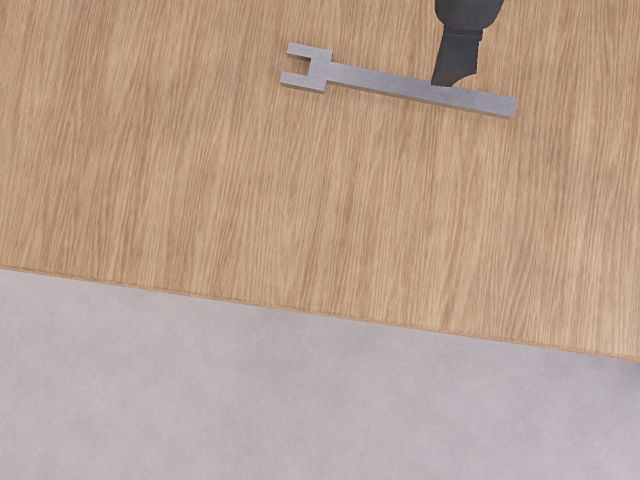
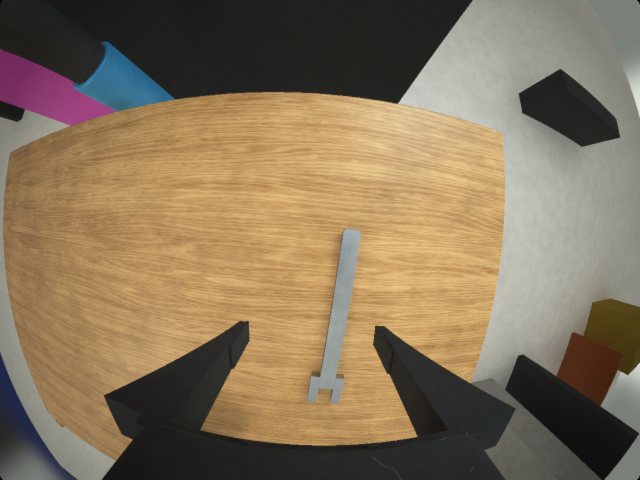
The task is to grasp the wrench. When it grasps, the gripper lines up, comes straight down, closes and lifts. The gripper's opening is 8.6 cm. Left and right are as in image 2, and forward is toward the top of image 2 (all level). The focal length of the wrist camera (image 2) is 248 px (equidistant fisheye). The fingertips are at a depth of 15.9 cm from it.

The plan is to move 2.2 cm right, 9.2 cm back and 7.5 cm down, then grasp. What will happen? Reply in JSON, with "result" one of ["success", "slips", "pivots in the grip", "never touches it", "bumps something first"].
{"result": "success"}

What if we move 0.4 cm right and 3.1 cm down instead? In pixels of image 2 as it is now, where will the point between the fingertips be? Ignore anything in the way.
(317, 318)

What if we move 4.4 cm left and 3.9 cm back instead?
(253, 378)

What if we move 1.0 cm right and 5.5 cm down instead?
(323, 308)

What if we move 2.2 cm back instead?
(312, 361)

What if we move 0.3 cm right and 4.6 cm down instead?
(315, 311)

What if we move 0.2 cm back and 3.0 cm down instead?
(312, 321)

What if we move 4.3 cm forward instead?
(311, 273)

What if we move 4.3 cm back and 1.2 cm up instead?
(312, 394)
